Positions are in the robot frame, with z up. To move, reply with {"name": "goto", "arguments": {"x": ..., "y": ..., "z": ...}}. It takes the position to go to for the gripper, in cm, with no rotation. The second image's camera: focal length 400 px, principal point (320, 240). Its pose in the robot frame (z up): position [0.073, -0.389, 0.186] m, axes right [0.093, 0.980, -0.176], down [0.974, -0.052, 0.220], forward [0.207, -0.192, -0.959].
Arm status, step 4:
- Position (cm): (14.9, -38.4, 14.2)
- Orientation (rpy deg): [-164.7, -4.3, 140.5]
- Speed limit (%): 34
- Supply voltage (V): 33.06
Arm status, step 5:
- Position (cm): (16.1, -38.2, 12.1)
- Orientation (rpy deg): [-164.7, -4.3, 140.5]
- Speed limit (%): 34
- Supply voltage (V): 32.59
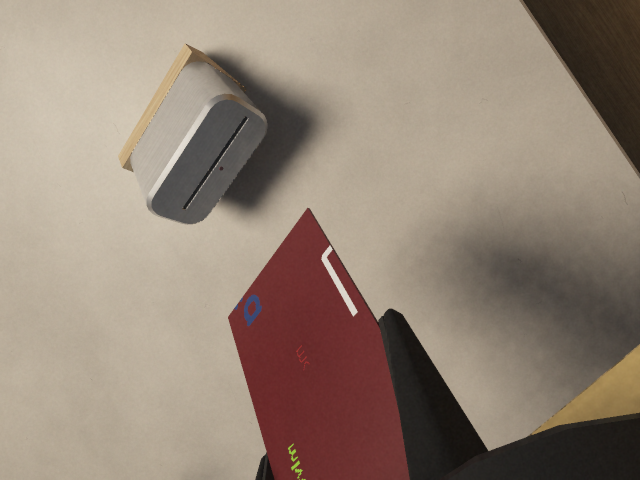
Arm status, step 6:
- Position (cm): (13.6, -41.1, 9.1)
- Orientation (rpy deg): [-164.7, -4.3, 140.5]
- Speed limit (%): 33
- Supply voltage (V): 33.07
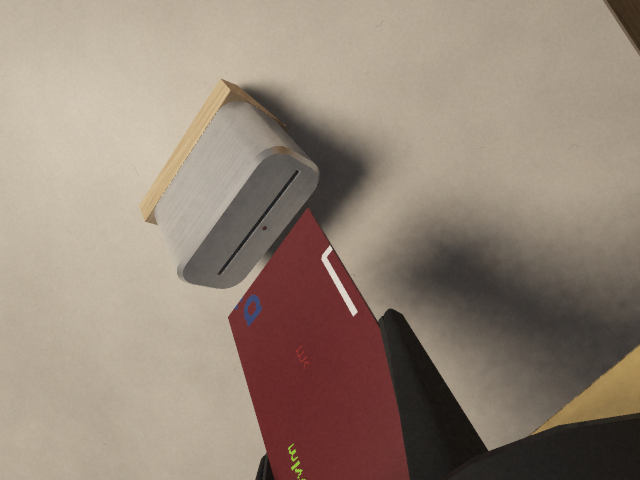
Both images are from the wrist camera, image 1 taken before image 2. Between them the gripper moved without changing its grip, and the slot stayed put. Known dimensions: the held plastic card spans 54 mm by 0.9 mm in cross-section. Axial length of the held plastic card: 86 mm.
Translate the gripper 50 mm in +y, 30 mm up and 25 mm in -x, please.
{"name": "goto", "arguments": {"x": 11.1, "y": -36.1, "z": 12.1}}
